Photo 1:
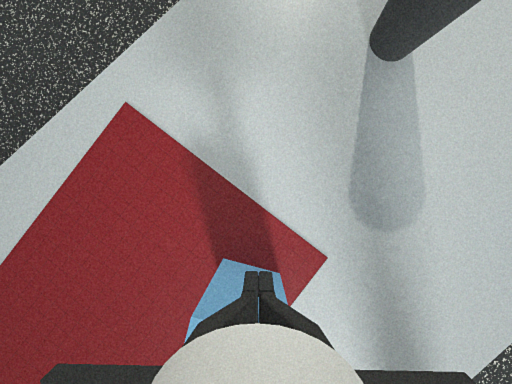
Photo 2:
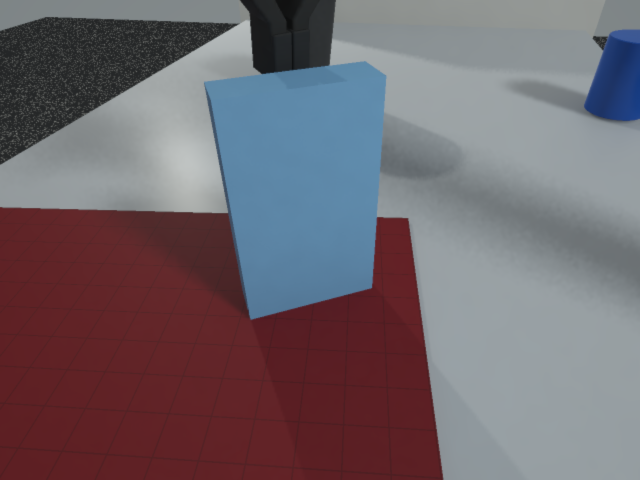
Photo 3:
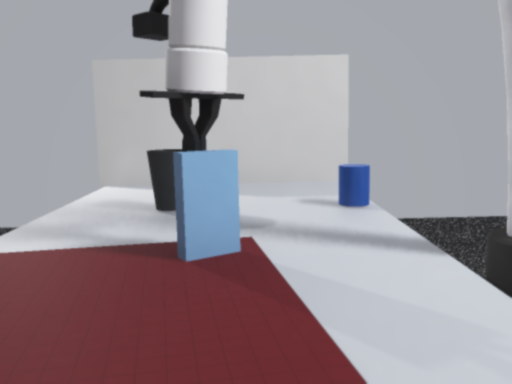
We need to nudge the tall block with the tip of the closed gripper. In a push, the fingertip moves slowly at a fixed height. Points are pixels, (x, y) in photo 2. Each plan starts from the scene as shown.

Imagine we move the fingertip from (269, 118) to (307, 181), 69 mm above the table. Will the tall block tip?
Yes

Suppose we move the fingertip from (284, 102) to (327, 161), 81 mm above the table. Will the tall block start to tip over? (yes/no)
yes
